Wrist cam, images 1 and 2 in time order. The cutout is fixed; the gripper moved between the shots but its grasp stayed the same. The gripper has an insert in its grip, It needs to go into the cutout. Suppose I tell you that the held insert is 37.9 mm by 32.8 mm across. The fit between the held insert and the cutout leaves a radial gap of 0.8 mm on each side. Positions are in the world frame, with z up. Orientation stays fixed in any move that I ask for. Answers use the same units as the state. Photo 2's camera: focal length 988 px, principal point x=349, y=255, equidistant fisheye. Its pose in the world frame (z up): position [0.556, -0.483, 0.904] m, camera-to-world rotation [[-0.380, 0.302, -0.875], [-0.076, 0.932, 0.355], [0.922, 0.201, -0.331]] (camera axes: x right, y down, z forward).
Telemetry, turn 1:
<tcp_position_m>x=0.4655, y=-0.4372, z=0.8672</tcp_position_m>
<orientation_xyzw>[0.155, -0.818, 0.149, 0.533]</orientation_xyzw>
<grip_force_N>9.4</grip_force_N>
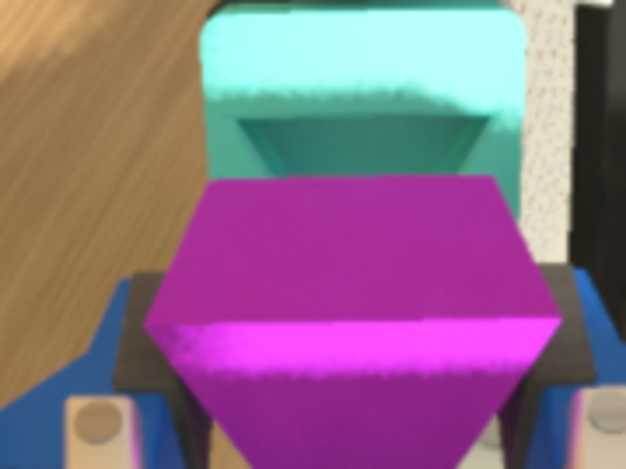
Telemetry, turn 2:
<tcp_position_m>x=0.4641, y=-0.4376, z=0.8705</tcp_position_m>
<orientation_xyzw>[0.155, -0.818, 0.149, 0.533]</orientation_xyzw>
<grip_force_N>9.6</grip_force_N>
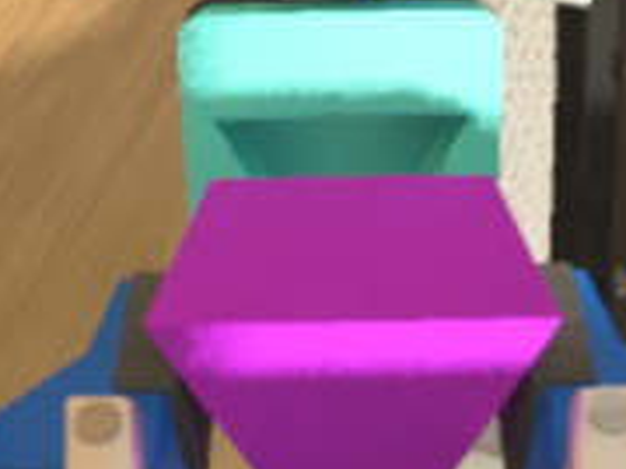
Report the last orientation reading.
[0.155, -0.818, 0.149, 0.533]
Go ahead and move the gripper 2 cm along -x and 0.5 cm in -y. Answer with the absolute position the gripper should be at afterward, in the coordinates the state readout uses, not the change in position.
x=0.4441, y=-0.4426, z=0.8705
